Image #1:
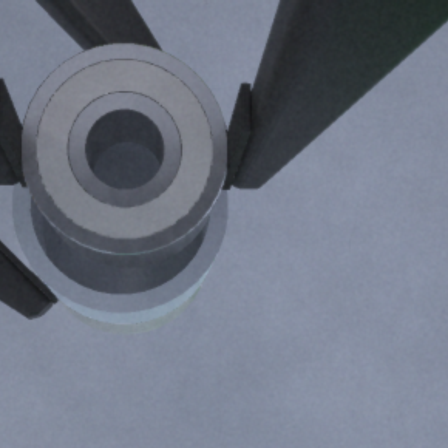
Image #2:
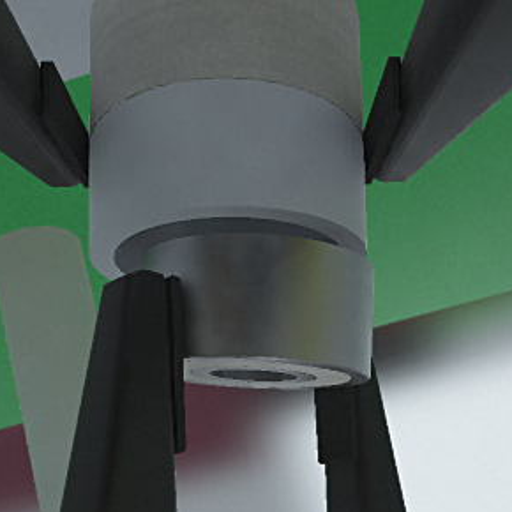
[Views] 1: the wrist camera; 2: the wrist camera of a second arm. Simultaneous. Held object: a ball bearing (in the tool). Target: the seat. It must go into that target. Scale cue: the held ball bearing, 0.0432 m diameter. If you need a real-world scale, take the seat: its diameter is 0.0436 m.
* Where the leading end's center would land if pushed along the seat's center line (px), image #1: x=128, y=181
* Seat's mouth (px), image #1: x=120, y=205
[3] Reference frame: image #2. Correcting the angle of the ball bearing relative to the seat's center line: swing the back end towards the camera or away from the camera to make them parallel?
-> Towards
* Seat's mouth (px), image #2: x=229, y=262
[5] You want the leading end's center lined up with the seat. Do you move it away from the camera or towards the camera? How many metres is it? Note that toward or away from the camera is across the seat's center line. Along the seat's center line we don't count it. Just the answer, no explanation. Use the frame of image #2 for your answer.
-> Away, 0.003 m
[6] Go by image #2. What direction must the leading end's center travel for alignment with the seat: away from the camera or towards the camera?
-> Away
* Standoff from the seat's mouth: 0.003 m
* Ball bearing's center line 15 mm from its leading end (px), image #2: x=254, y=350
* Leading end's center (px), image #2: x=258, y=271
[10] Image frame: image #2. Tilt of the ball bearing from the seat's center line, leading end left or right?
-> Right
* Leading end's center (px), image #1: x=127, y=176
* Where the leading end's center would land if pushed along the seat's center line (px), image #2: x=257, y=257
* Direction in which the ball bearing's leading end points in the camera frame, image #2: [0.05, -1.00, 0.04]
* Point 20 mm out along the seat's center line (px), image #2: x=230, y=365
